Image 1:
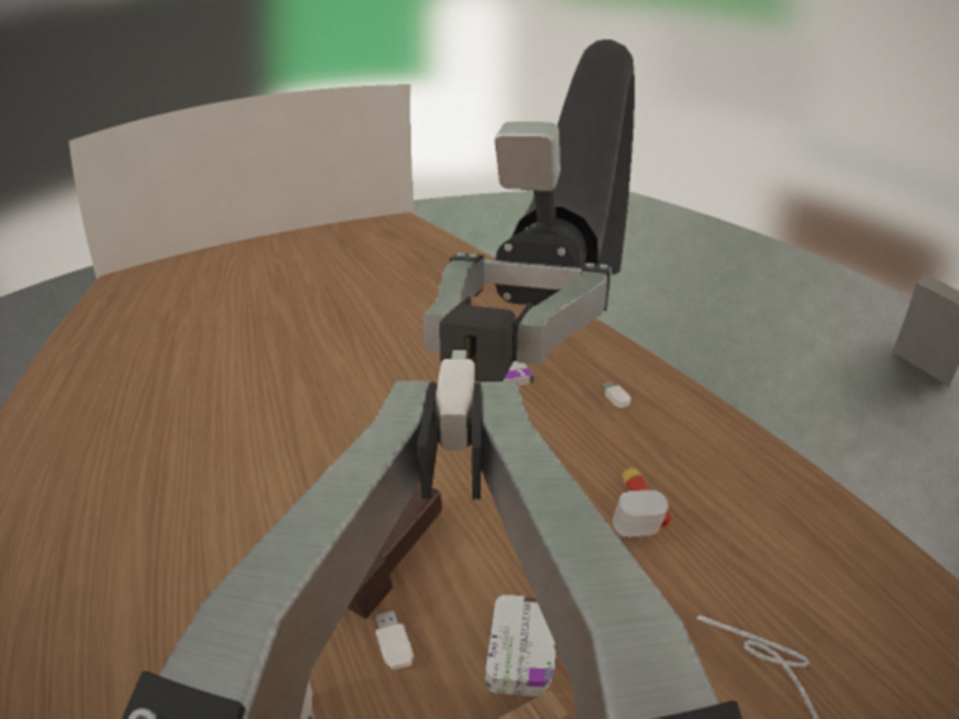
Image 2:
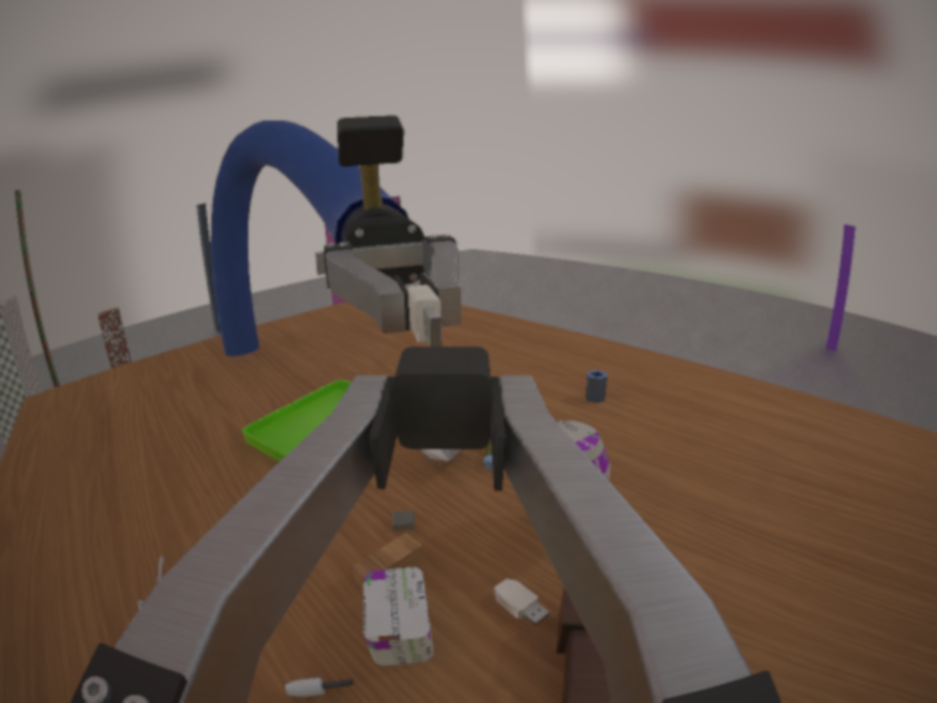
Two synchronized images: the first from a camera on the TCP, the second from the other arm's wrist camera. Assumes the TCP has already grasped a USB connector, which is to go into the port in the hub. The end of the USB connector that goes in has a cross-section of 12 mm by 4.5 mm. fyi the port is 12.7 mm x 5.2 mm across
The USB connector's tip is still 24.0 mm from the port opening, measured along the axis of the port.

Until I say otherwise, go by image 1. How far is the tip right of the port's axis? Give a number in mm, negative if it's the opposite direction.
+5

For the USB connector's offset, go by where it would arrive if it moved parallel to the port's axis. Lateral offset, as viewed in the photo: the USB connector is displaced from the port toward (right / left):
Right

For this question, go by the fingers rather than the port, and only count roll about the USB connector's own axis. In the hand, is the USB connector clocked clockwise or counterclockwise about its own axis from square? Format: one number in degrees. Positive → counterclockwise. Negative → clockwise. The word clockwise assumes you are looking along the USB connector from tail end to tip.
0

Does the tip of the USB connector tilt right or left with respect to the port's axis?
Left

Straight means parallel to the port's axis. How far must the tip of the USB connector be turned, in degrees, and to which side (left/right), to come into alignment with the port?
17 degrees, right

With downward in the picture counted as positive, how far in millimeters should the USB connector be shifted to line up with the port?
+5 mm

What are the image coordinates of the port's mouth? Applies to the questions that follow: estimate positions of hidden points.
(469, 350)

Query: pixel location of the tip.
(459, 366)

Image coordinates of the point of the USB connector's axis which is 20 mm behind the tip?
(457, 397)

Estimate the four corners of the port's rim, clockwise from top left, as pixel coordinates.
(463, 334), (476, 335), (476, 366), (463, 364)

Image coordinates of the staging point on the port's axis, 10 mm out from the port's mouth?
(461, 360)

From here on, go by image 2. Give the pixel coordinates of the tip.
(436, 332)

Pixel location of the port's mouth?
(446, 377)

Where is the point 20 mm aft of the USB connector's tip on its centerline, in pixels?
(424, 314)

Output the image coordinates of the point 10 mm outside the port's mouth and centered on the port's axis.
(447, 362)

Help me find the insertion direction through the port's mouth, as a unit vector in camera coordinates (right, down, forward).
[0.00, 0.44, -0.90]

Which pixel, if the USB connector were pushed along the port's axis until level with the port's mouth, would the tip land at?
(431, 363)

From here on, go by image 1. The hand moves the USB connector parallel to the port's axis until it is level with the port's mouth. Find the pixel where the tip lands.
(481, 340)

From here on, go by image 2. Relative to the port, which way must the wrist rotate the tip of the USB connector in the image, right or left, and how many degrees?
Left, 17 degrees

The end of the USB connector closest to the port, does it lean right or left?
It leans right.

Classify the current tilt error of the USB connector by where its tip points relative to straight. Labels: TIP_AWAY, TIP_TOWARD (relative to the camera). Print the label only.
TIP_TOWARD

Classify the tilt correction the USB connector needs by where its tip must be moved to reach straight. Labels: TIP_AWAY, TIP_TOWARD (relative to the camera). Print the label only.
TIP_AWAY

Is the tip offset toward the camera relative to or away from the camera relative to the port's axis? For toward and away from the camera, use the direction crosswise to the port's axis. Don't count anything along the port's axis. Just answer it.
Toward
